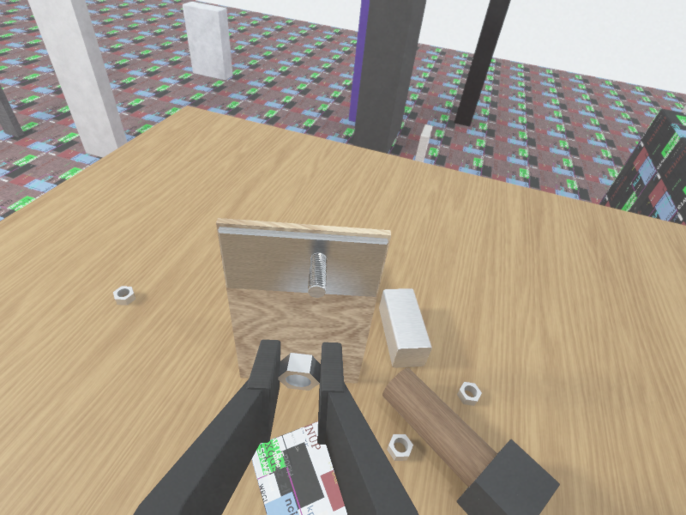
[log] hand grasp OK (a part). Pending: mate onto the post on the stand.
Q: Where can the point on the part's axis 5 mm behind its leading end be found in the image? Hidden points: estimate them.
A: (299, 373)
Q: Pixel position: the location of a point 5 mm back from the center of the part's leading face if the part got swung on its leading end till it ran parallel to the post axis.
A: (300, 373)
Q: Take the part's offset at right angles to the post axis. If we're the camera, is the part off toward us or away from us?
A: toward us
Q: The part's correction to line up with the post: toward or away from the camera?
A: Away
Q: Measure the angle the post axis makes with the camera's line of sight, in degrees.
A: 48
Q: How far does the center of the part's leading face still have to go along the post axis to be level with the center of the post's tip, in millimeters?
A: 46.8 mm
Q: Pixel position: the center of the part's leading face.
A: (301, 362)
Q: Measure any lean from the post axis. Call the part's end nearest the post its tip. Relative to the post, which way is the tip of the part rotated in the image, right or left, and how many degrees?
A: Right, 5 degrees
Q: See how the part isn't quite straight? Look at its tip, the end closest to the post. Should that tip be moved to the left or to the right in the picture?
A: Left
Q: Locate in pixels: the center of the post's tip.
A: (316, 292)
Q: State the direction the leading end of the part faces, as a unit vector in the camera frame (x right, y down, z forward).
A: [0.09, -0.72, 0.69]
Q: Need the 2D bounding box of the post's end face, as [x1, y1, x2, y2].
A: [307, 286, 325, 298]
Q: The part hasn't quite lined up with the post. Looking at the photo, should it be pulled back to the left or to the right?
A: It should be pulled back to the right.
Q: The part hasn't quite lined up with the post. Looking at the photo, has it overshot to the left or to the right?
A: It has overshot to the left.
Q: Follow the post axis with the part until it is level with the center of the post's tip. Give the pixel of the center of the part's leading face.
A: (308, 284)
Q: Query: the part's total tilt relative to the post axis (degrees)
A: 6
